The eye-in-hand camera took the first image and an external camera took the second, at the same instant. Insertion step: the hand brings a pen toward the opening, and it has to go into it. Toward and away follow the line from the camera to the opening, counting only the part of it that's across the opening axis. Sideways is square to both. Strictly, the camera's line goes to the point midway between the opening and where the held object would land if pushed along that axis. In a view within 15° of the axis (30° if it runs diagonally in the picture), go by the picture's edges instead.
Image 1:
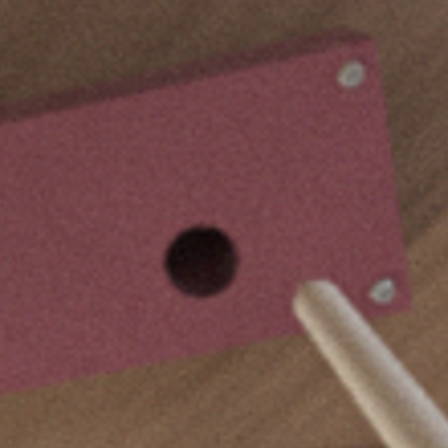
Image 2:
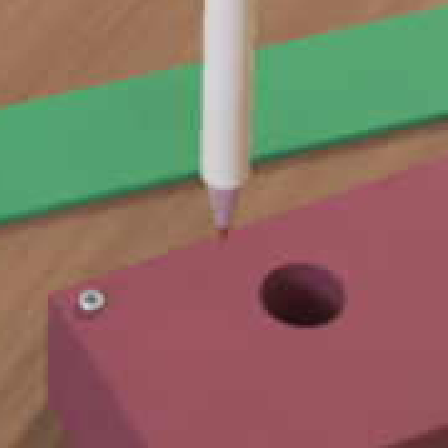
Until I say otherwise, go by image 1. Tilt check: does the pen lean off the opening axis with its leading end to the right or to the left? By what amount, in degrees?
1° left
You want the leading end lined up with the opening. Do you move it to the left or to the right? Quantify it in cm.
1.42 cm left
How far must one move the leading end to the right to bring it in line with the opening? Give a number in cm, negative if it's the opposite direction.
-1.42
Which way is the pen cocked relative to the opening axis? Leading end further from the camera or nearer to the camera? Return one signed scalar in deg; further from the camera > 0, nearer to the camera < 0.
-1
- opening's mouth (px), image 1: (201, 262)
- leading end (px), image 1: (298, 278)
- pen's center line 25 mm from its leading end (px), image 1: (329, 318)
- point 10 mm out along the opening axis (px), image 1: (207, 275)
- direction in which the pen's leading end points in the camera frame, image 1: [0.01, -0.32, 0.95]
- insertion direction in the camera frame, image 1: [0.04, -0.32, 0.95]
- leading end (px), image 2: (222, 239)
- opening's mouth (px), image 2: (302, 295)
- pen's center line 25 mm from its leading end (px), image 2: (225, 133)
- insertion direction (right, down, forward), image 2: [0.03, 0.71, 0.70]
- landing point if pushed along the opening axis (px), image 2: (218, 318)
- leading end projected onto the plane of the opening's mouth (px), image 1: (281, 252)
